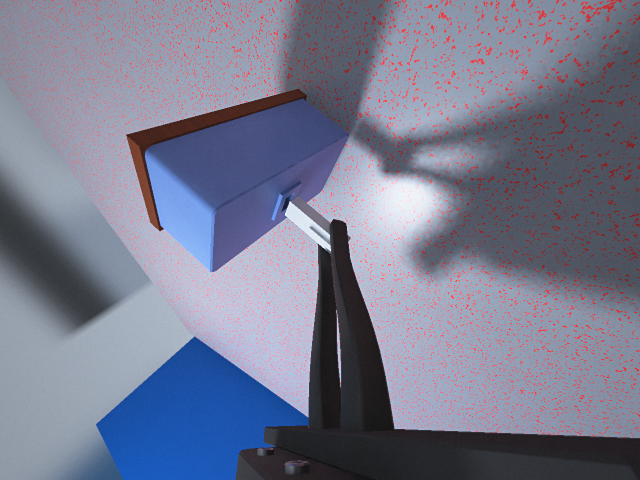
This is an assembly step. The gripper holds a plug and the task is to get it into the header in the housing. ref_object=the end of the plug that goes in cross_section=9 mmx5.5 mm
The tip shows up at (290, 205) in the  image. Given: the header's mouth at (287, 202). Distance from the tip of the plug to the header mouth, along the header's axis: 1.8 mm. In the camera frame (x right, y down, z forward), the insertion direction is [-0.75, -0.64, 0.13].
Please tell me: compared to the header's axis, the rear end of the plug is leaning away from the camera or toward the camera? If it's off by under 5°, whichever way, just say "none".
none

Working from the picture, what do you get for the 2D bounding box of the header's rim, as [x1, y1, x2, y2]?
[280, 192, 294, 212]

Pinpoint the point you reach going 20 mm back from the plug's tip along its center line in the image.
(325, 234)

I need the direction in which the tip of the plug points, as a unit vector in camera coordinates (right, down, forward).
[-0.75, -0.64, 0.13]

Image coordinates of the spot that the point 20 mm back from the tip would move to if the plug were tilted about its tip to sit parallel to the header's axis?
(325, 234)

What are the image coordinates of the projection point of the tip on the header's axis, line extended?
(290, 205)

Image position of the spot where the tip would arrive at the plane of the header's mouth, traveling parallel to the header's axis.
(287, 202)
